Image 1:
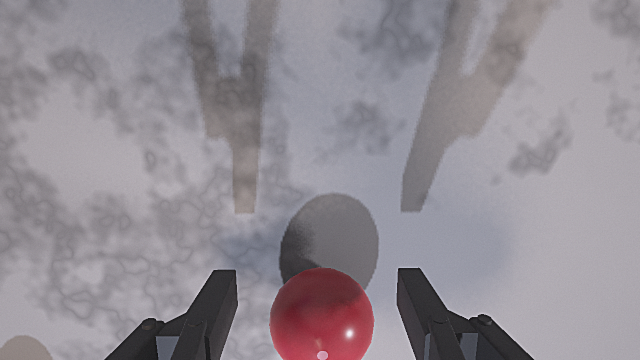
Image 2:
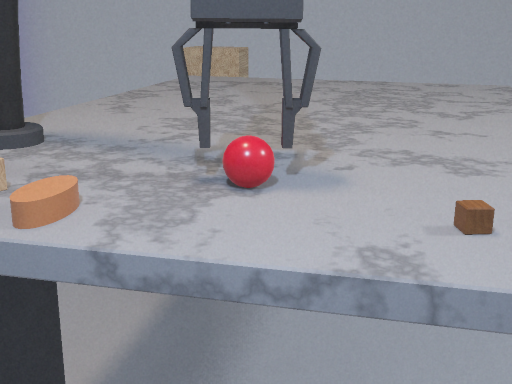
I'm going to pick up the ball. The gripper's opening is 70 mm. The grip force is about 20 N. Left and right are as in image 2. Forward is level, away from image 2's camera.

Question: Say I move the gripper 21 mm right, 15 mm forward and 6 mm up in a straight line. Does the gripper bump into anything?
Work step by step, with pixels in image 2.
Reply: Path of the gripper's tip: (246, 146) to (267, 137)
Height above the table: 35 mm to 40 mm
Nothing is in the way.
Answer: No.
